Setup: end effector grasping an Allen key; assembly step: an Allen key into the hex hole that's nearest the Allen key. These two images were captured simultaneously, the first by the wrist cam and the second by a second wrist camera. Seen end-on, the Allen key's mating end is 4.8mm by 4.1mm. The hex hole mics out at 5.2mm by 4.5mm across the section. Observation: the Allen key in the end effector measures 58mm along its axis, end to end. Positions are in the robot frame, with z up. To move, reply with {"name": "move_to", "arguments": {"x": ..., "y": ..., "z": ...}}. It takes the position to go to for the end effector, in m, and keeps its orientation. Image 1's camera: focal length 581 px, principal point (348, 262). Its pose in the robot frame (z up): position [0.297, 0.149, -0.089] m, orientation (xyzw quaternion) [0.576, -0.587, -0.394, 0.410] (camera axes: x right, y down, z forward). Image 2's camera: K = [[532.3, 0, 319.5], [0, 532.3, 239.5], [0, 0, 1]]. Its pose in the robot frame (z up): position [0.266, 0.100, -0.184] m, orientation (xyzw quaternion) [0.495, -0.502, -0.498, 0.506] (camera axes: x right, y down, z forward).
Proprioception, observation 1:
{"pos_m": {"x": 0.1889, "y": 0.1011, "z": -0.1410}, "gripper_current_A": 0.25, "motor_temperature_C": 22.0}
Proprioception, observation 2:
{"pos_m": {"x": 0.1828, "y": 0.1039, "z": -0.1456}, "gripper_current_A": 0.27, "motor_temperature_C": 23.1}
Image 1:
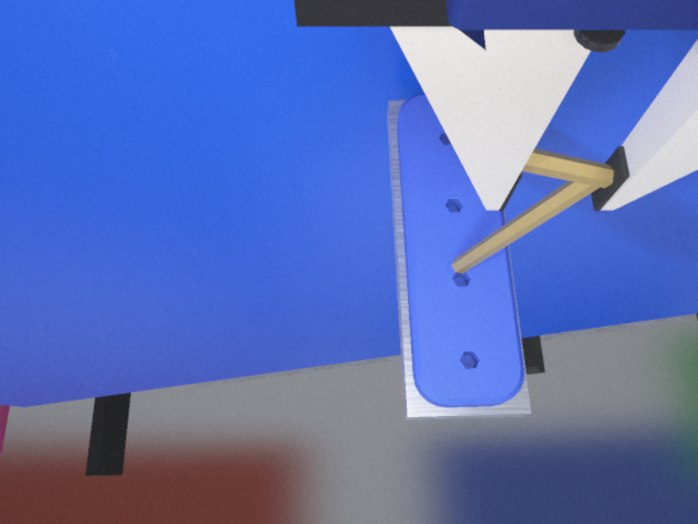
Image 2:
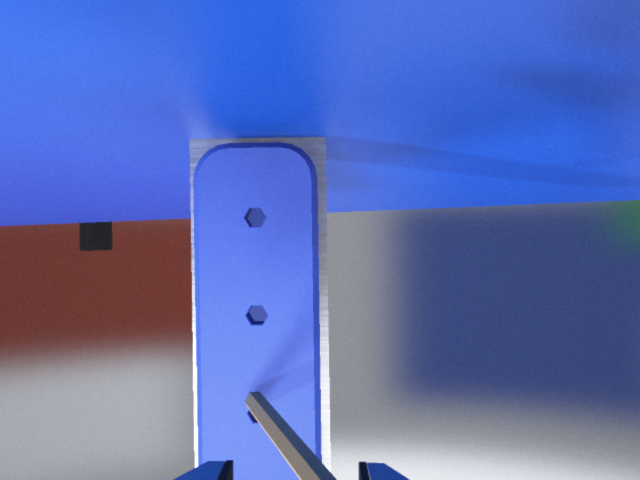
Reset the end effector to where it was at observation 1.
{"name": "move_to", "arguments": {"x": 0.1889, "y": 0.1011, "z": -0.1410}}
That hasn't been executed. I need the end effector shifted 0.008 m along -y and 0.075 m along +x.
{"name": "move_to", "arguments": {"x": 0.2578, "y": 0.0959, "z": -0.1456}}
